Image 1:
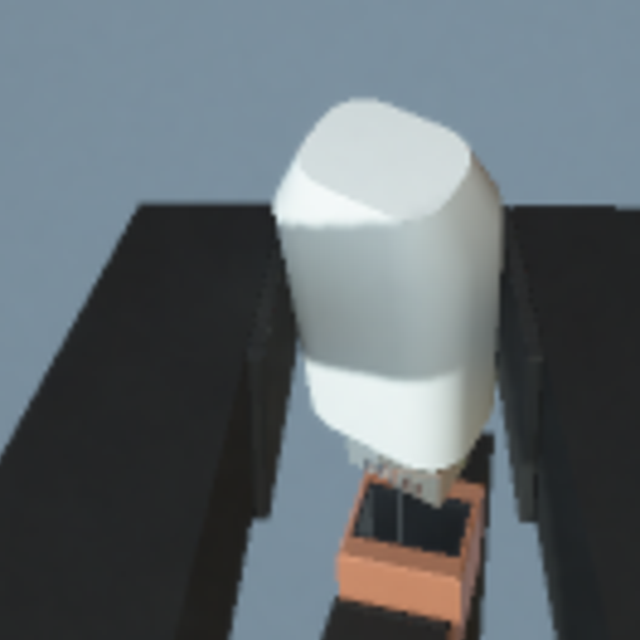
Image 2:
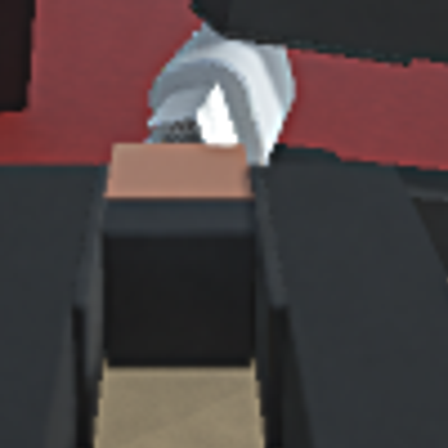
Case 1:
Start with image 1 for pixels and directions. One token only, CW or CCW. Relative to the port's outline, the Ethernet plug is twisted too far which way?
CW
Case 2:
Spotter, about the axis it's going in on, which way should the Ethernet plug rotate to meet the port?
Counterclockwise
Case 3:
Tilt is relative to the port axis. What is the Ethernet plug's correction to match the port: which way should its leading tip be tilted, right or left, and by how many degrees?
Left, 2 degrees
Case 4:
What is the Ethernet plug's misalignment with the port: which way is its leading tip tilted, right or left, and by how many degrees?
Right, 2 degrees
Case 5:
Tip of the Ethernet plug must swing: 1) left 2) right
1
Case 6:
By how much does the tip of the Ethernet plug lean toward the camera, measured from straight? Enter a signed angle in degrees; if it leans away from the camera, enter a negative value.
-12°
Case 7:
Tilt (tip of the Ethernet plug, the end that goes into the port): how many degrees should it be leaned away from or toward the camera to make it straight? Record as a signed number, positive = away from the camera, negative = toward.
-12°
